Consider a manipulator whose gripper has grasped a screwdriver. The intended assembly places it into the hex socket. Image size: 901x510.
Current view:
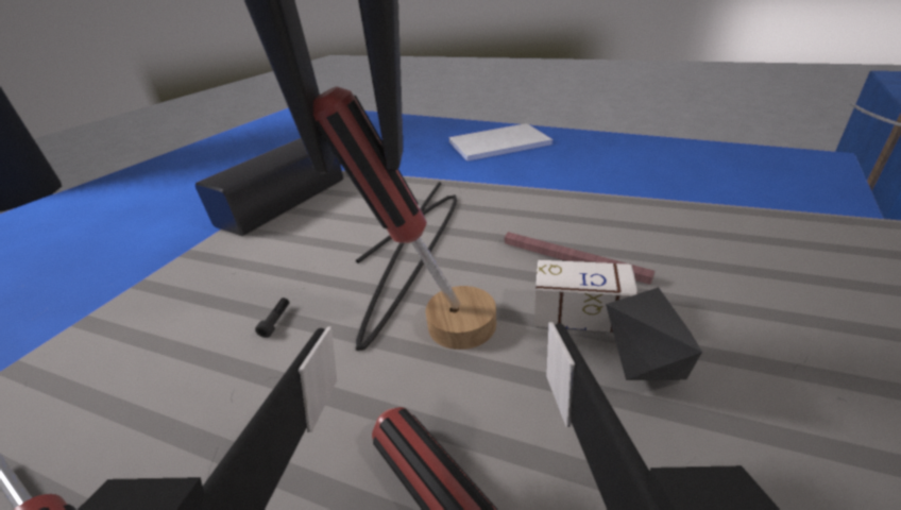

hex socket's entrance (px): [454, 309]
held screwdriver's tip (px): [456, 305]
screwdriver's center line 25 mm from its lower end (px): [431, 264]
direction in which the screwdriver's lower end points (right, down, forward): [0.41, 0.73, 0.55]
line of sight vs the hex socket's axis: 49 degrees
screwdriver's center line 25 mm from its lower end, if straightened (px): [451, 258]
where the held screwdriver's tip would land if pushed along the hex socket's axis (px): [456, 309]
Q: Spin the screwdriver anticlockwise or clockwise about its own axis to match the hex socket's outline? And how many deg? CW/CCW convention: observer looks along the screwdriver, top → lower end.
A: Hard to tell from this view: probably between 1 degree anticlockwise and 39 degrees anticlockwise. I'd look again from closer, or from another side.
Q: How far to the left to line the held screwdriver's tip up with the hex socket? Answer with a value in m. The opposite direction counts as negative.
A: 0.001
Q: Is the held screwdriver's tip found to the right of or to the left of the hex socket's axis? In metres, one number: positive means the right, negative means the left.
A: 0.001
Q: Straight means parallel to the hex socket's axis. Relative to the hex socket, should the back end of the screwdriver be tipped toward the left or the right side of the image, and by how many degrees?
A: Toward the right side, 20 degrees
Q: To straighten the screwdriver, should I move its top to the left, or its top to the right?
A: Top to the right
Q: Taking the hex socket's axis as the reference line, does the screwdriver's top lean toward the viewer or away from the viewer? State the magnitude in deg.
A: 1 degree toward
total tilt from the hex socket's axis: 20 degrees
